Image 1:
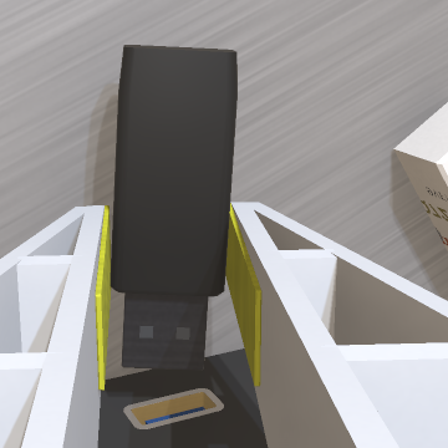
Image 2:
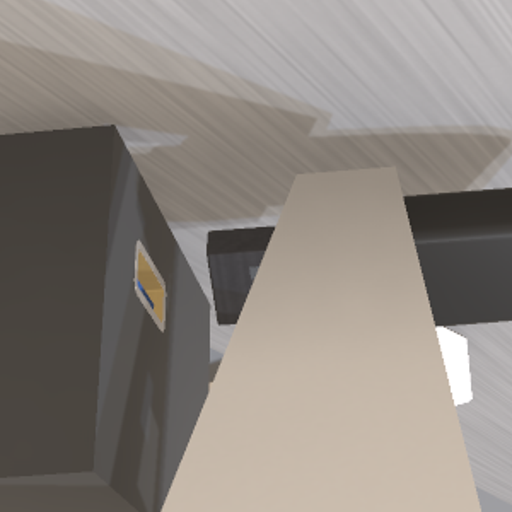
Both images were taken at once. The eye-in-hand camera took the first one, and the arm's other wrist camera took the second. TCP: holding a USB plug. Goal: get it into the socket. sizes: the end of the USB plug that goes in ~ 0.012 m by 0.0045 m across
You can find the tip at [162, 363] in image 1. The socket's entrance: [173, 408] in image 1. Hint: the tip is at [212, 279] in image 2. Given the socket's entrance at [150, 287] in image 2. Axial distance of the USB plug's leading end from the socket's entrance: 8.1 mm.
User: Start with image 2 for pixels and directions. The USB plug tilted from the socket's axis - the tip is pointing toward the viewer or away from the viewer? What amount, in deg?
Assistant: toward, 6°
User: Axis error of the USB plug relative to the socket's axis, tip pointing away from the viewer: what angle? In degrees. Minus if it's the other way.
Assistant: -6
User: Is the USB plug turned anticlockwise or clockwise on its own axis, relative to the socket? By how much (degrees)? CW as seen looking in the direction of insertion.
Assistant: clockwise, 22°
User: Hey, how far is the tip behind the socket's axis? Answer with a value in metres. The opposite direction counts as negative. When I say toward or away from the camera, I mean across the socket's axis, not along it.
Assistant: -0.0020
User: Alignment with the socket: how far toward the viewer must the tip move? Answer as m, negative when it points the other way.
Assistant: -0.0020
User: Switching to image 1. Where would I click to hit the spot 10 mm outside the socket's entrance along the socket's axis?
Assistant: [172, 347]
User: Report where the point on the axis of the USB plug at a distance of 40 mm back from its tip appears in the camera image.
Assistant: [177, 93]
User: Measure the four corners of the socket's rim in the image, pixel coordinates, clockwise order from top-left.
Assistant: [129, 409], [203, 391], [217, 406], [142, 425]
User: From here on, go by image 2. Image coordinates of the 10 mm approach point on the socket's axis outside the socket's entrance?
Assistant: [230, 281]
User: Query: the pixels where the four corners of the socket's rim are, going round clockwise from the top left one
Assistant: [138, 247], [163, 289], [162, 324], [136, 285]
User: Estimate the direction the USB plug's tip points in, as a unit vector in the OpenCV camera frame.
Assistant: [-1.00, 0.08, -0.04]
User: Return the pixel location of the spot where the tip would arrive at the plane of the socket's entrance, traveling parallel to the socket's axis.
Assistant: [146, 284]
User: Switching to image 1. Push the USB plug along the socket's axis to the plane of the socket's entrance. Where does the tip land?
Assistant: [163, 412]
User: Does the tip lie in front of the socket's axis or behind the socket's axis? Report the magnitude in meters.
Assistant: in front, 0.0012 m
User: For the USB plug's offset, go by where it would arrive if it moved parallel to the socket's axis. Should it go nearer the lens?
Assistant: No
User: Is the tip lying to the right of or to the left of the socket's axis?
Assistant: left
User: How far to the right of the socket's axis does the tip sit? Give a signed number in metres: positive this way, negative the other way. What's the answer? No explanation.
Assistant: -0.0016
